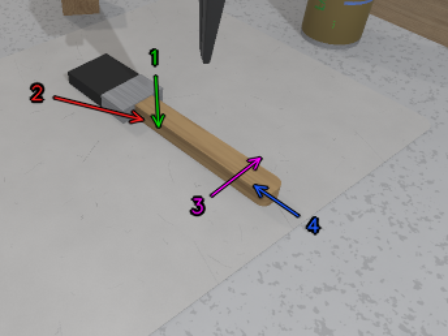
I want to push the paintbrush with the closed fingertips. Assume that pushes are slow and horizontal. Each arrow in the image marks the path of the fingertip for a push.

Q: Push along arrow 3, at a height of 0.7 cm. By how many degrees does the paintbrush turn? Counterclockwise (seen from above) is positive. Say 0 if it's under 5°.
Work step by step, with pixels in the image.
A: The push goes from [211, 195] to [259, 158].
In the image, it goes mostly right.
The center of mass is at [149, 109].
The push's line passes below the center of mass.
Pushing right, below the center of mass, turns it counterclockwise.
Answer: 16
